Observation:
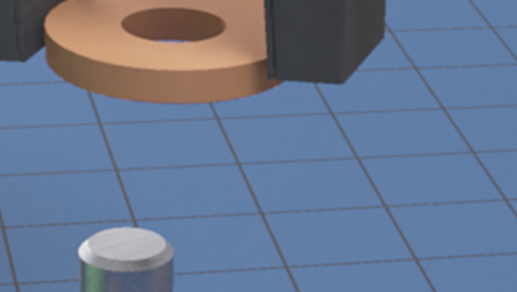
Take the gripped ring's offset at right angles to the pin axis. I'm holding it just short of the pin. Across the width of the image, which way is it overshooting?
To the right.
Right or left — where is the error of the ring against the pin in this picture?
Right
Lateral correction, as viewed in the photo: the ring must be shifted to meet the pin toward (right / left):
Left
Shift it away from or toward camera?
Away
